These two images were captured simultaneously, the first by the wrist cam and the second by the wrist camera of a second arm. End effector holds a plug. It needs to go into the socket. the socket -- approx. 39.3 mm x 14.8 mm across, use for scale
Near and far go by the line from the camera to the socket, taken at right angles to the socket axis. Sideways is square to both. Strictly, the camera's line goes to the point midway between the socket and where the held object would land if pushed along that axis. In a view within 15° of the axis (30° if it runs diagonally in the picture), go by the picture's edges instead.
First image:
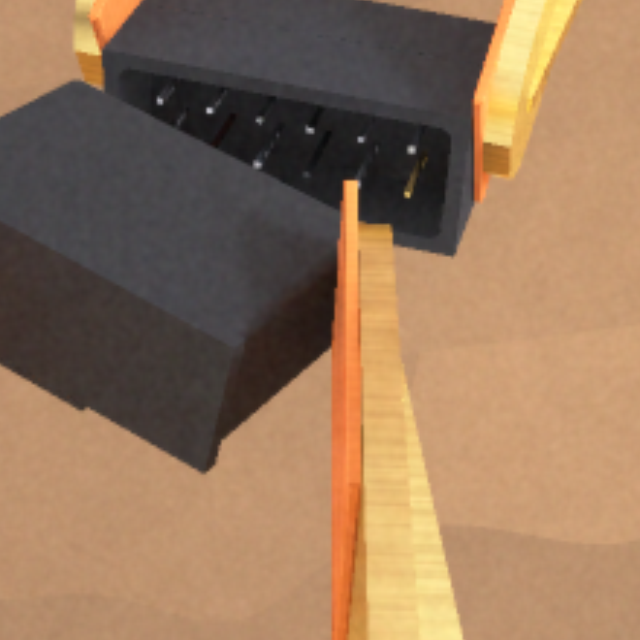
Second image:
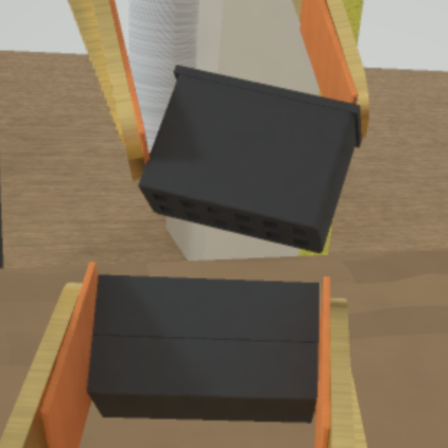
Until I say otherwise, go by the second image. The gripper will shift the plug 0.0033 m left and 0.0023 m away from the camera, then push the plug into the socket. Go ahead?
Not yet. Tilt the plug's rear end 15° left and 6° away from the camera, pivoting on its leading end. Roll it 8° counterclockwise, as seen from its rear end. Then make that move, and guide it straight in.

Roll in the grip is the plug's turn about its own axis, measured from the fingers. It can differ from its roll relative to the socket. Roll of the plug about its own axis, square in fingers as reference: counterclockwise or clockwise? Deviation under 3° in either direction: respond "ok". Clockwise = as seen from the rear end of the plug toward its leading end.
Clockwise

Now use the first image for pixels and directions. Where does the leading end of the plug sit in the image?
(207, 206)

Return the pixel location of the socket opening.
(279, 154)

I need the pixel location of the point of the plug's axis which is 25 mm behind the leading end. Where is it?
(65, 299)

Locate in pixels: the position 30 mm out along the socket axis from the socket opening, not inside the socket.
(197, 298)

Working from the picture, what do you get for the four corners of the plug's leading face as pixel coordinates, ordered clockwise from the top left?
(71, 74), (377, 228), (345, 341), (53, 185)

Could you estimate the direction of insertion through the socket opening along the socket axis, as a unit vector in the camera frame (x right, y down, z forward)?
[0.25, -0.54, 0.81]

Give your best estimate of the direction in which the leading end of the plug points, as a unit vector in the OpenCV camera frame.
[0.48, -0.39, 0.79]

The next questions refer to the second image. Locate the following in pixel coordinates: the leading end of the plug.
(231, 220)

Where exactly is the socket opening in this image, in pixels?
(211, 296)

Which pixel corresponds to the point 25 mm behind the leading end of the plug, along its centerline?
(266, 117)

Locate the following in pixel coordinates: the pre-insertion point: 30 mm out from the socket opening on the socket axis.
(218, 167)

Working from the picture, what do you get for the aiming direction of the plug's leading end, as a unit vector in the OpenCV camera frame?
[-0.28, 0.93, -0.24]

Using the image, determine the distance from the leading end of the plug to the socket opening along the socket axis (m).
0.0164 m

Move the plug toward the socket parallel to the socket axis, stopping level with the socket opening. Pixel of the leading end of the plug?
(228, 293)

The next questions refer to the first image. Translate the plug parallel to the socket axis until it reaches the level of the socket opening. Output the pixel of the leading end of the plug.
(251, 132)
